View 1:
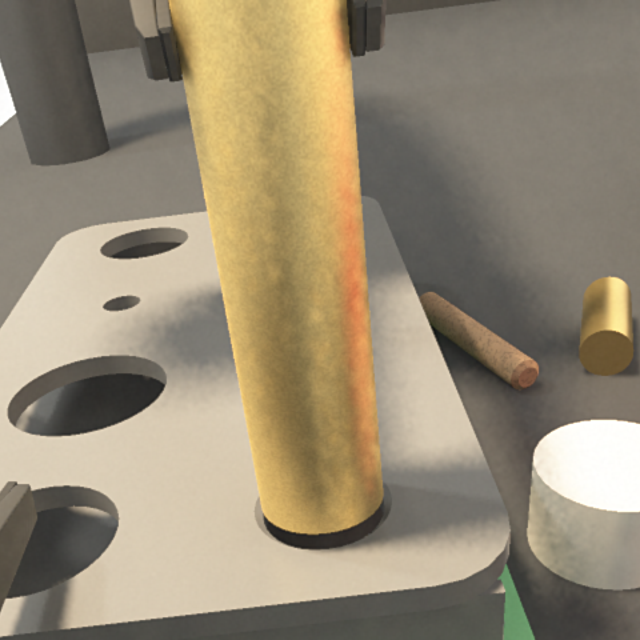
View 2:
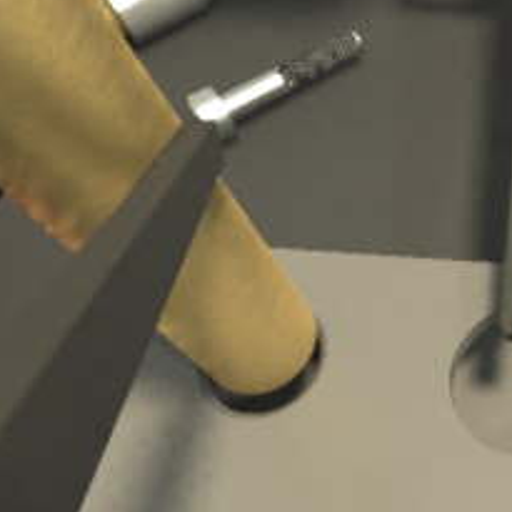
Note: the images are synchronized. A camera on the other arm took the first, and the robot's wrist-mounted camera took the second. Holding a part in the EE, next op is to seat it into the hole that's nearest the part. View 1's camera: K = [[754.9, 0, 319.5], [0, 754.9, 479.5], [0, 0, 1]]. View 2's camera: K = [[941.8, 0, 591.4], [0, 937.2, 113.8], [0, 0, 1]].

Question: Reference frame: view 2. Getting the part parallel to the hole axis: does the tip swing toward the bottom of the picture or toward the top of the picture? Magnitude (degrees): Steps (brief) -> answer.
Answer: Tip at (260, 339)
50 mm back along its center line: (159, 224)
If it were straight, that would be at (166, 205)
The difference has a component of 19.2 px toward the bottom of the picture
At about 6.09 px/mm, that's 19.2 / 6.09 = 3.2 mm
Its tail end leans asin(3.2 / 50) = 4° that way, so its tip points toward the top of the picture
=> down, 4°

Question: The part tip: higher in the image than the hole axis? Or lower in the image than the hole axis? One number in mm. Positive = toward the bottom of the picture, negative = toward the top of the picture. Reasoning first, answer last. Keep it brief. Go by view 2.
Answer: Tip at (260, 339), hole at (262, 356)
Gap along the axis ≈ 3.2 mm
Pushed straight in, it lands at (265, 346)
Its miss has a component of 10.6 px toward the top of the picture
Scale that way ≈ 5.0 px/mm
Offset = 10.6 / 5.0 = 2.1 mm
=> -2.1

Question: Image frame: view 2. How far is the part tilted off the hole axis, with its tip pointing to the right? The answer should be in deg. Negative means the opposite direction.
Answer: 0
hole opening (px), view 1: (322, 503)
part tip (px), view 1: (322, 496)
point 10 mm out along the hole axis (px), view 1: (316, 457)
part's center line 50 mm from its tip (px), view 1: (283, 196)
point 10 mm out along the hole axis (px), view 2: (247, 335)
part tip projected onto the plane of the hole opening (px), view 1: (323, 510)
